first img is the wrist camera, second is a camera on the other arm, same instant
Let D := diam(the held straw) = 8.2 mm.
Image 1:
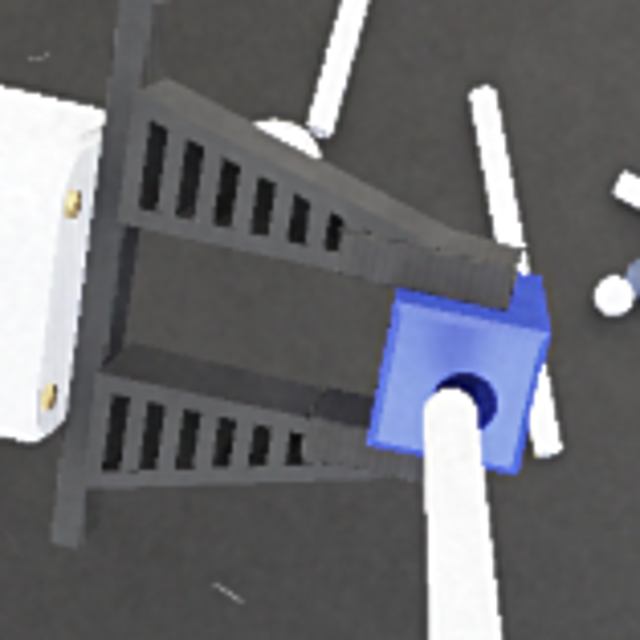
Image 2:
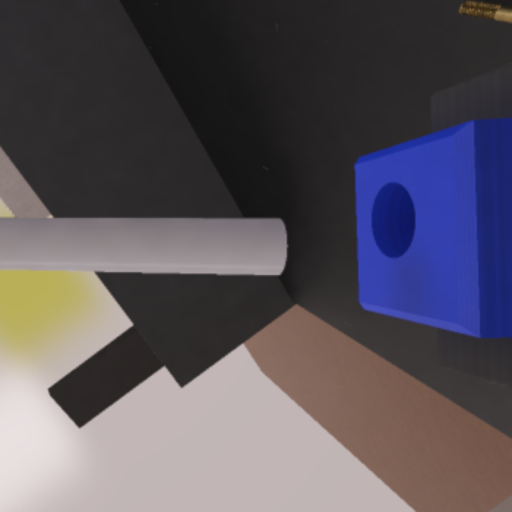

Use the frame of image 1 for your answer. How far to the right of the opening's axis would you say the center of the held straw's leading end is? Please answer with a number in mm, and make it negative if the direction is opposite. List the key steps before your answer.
Tip at (450, 414), opening at (464, 403)
Gap along the axis ≈ 17.2 mm
Pushed straight in, it lands at (451, 382)
Its miss has a component of 13.4 px left
Scale that way ≈ 5.94 px/mm
Offset = 13.4 / 5.94 = 2.3 mm
Answer: -2.3
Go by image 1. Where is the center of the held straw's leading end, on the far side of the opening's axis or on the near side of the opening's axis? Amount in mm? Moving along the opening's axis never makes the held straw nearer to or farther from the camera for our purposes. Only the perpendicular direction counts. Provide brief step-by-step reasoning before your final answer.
Image 1: tip at (450, 414), opening at (464, 403)
Image 2: tip at (278, 246), opening at (391, 220)
Let g be the gap along the axis, d the offset away from image 1's camera, and s the offset to the right in image 1
s ≈ -2.3 mm
In image 1 it looks 1.7 mm out along the axis: 0.31 g + 0.95 d + 0.01 s = 1.7
In image 2 it looks 13.7 mm out along the axis: 0.88 g + 0.09 d + 0.47 s = 13.7
Solving: g = 17.2 mm, d = -3.8 mm
Answer: 3.8 mm to the near side
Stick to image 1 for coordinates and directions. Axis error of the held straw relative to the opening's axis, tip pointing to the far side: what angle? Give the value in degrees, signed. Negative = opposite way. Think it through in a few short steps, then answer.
If it were straight, the held straw would be seen about 18° from end-on
It's seen about 21° from end-on
Its back end leans 21 - 18 = 3° to the far side, so its tip points to the near side
Answer: -3
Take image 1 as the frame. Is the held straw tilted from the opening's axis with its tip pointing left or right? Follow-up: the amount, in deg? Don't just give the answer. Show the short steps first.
Tip at (450, 414)
50 mm back along its center line: (459, 554)
If it were straight, that would be at (445, 534)
The difference has a component of 15.4 px right
At about 7.72 px/mm, that's 15.4 / 7.72 = 2.0 mm
Its back end leans asin(2.0 / 50) = 2° that way, so its tip points left
Answer: 2° left
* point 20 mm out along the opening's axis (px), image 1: (463, 442)
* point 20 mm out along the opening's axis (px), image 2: (251, 225)
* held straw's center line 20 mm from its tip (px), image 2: (138, 245)
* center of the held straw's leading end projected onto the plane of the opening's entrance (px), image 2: (404, 242)
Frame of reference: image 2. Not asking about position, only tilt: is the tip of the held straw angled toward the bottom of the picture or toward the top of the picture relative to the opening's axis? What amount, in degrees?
3° down
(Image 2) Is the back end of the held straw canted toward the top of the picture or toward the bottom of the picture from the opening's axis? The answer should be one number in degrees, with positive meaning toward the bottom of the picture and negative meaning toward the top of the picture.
-3
